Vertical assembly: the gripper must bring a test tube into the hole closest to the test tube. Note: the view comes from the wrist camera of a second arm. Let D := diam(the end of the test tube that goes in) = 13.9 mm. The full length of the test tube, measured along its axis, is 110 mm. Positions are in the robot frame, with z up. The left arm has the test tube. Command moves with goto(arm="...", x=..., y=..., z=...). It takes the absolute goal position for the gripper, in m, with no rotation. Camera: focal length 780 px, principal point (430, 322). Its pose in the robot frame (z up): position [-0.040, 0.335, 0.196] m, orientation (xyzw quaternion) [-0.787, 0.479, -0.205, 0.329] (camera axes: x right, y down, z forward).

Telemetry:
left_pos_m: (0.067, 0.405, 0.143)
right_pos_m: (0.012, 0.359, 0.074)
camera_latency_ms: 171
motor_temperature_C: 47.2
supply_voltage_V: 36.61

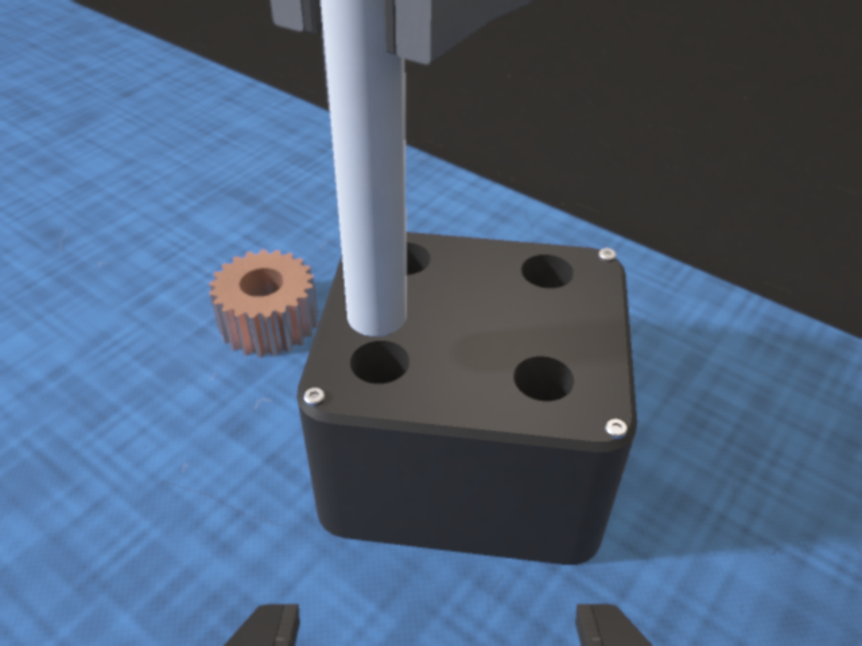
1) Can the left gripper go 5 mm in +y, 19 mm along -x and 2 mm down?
goto(arm="left", x=0.048, y=0.410, z=0.141)
